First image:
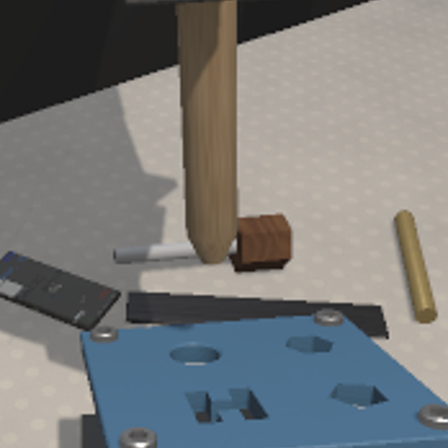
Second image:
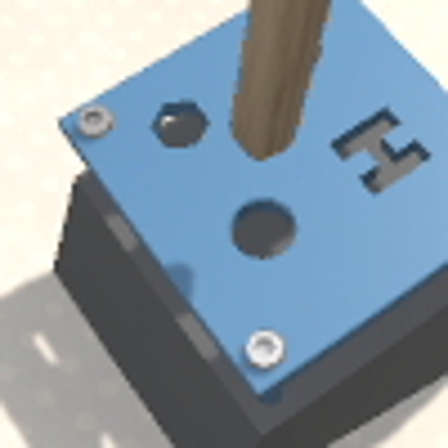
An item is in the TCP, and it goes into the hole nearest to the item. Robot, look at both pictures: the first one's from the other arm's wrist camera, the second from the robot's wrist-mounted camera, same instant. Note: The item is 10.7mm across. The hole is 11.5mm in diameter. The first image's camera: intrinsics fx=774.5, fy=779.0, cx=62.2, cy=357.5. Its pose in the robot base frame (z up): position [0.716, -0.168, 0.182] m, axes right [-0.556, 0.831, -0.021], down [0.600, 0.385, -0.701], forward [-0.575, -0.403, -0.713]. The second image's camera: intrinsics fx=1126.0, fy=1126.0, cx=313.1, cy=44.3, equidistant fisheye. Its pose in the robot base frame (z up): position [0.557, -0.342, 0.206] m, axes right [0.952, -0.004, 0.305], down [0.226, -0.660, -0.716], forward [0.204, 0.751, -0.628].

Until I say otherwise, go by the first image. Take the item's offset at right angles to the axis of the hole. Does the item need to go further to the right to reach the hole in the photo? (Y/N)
N
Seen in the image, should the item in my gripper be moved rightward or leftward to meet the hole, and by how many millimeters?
Leftward, 3.4 mm
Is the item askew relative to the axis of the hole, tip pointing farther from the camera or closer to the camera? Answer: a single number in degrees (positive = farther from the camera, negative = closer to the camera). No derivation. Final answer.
8
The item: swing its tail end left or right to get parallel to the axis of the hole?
right
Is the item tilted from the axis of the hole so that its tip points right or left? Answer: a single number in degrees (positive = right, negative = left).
3
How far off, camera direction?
1.8 mm too close to the camera.
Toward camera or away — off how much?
1.8 mm toward the camera.
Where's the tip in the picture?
[212, 260]
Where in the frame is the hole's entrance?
[194, 352]
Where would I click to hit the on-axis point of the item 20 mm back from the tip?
[210, 168]
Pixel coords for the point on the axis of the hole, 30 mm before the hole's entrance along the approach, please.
[197, 223]
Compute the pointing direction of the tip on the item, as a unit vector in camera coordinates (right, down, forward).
[0.12, 0.85, 0.51]
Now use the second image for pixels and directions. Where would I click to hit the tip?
[258, 146]
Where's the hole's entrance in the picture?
[261, 228]
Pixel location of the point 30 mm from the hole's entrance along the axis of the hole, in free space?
[254, 144]
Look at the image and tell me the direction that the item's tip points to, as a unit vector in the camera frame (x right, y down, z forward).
[-0.15, 0.58, 0.80]
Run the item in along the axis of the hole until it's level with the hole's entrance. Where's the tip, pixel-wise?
[264, 209]
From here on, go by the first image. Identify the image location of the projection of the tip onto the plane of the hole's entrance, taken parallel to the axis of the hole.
[210, 356]
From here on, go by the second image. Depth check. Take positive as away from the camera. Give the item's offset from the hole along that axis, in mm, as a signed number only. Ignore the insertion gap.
+3.8
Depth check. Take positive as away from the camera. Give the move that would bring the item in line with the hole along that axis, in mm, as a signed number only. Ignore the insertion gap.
-3.8
